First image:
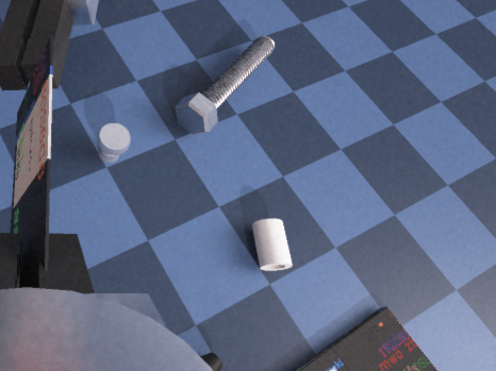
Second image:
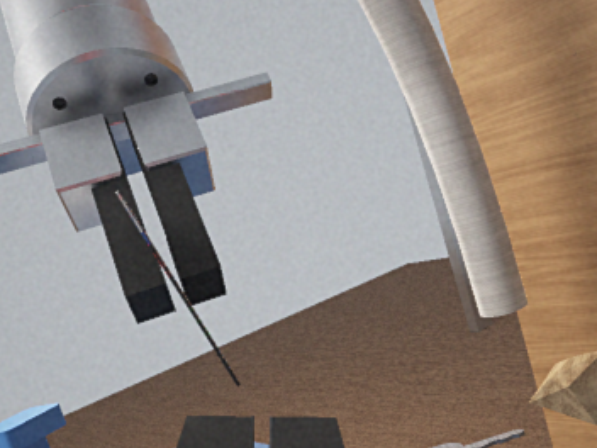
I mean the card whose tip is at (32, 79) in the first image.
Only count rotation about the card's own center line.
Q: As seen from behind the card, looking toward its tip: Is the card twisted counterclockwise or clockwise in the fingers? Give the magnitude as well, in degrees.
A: Clockwise, 12.8 degrees

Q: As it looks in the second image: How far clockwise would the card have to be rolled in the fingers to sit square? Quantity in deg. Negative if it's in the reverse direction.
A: 12.8

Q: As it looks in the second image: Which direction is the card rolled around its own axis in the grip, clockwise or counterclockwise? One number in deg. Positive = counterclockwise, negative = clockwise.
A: 12.8
